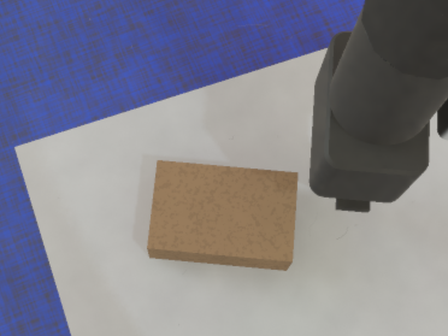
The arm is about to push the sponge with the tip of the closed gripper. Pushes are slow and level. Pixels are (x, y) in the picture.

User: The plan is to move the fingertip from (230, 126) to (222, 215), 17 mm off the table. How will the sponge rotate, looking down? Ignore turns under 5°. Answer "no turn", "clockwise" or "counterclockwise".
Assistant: no turn
